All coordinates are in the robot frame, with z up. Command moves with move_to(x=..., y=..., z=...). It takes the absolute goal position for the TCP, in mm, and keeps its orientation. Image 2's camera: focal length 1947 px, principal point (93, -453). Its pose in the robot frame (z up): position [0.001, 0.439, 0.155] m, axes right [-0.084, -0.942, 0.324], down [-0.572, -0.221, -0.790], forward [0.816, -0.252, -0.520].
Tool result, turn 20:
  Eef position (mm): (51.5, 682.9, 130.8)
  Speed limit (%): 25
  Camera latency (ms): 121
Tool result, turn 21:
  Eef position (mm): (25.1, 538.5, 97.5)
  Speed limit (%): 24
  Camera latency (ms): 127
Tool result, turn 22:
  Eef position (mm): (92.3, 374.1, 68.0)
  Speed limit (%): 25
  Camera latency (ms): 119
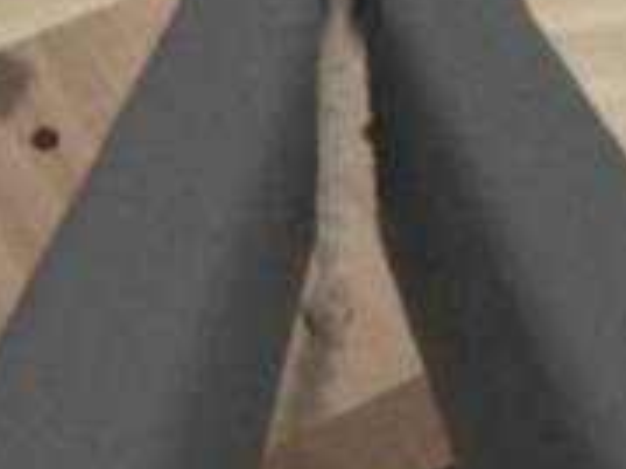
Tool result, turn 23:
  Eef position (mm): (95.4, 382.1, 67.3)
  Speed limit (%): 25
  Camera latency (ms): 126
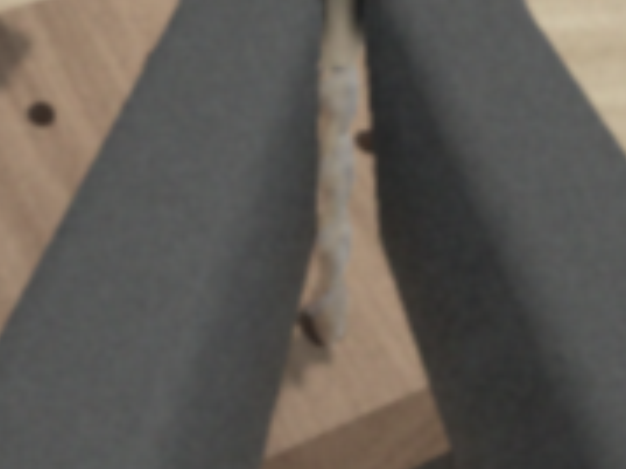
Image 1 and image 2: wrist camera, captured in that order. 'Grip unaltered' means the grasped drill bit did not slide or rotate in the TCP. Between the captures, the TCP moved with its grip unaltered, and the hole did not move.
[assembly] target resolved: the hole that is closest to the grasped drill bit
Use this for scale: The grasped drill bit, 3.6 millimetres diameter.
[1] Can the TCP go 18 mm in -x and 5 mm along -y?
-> move_to(x=77.4, y=377.1, z=67.3)

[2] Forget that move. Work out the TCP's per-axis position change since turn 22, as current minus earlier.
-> (3.1, 8.0, -0.7)
